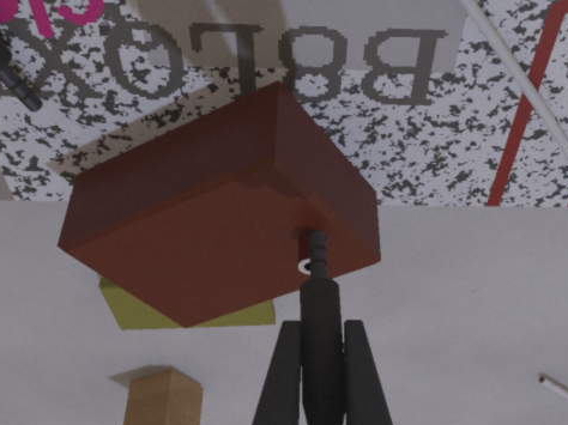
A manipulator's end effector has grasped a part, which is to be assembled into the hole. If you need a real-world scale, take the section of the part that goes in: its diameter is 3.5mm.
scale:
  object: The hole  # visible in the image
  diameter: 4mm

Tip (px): (317, 233)
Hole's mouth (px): (312, 266)
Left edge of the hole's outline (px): (303, 266)
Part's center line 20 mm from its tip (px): (320, 314)
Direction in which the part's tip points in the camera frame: [-0.07, -0.76, 0.64]
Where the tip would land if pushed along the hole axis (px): (317, 229)
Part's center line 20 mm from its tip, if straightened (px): (317, 314)
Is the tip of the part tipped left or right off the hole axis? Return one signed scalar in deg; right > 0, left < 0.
-2
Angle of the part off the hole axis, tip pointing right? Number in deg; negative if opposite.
-2
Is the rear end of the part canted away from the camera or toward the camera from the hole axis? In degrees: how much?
Toward, 1°
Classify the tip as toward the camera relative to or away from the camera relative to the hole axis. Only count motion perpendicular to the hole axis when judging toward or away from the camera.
Toward
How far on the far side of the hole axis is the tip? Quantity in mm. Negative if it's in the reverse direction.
-14
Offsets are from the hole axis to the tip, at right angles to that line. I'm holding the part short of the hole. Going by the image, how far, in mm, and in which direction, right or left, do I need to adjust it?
1 mm, left
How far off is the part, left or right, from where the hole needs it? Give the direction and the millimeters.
1 mm right
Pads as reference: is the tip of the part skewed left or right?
Left
